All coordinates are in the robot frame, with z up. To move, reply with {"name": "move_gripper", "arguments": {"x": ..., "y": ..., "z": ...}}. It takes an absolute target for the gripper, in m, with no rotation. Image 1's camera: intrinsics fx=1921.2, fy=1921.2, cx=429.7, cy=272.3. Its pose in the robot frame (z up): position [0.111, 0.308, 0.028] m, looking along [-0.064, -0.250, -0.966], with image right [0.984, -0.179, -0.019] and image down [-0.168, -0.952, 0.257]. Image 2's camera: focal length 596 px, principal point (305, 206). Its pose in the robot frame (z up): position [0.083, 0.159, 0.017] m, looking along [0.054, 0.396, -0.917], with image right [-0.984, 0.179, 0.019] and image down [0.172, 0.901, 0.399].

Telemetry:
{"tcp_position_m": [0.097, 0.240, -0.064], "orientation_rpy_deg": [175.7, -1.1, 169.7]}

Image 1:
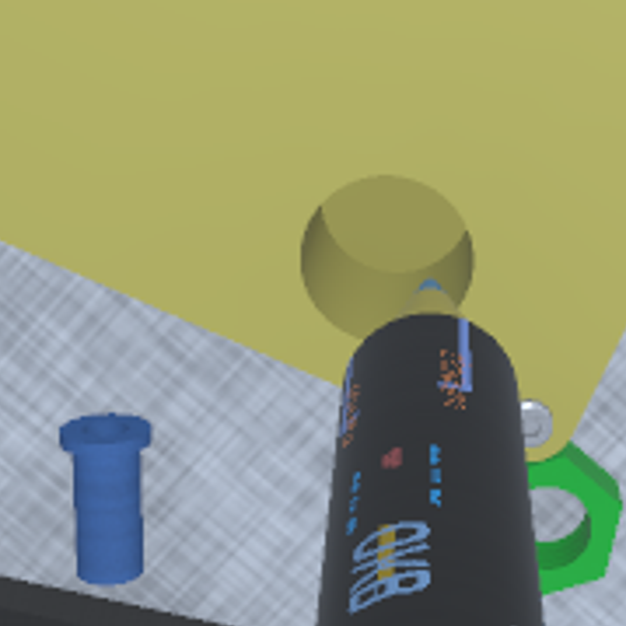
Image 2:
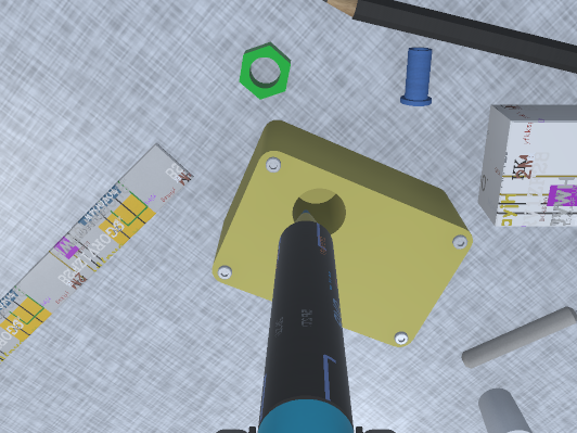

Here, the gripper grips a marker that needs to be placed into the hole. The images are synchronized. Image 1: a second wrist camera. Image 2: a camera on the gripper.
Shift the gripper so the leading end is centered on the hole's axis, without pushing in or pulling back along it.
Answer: {"name": "move_gripper", "arguments": {"x": 0.092, "y": 0.243, "z": -0.064}}

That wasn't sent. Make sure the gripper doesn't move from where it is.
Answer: {"name": "move_gripper", "arguments": {"x": 0.097, "y": 0.240, "z": -0.064}}
